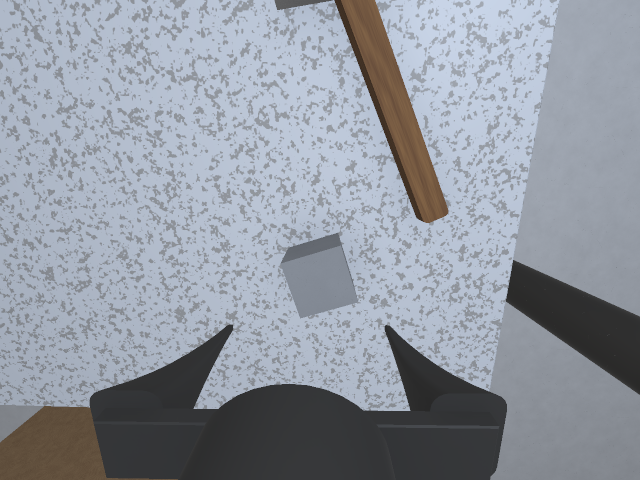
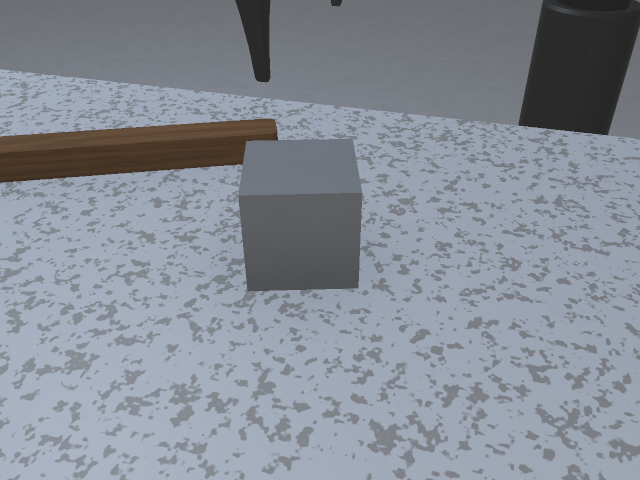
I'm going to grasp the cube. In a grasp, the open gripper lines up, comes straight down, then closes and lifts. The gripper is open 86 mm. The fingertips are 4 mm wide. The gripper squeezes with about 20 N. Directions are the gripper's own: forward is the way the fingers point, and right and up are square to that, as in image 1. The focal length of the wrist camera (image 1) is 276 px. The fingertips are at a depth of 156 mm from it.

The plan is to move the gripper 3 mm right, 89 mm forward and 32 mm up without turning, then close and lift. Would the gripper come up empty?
Yes.

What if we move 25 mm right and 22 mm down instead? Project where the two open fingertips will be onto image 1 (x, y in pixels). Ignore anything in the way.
(277, 361) and (425, 362)

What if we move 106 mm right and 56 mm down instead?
(413, 411) and (557, 412)

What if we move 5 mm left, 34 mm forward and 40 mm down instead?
(245, 352) and (364, 353)

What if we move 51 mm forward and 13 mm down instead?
(256, 306) and (369, 306)

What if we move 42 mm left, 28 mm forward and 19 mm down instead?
(188, 330) and (313, 331)

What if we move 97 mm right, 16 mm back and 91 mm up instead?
(426, 157) and (629, 155)

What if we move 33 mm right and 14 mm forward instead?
(293, 315) and (434, 315)
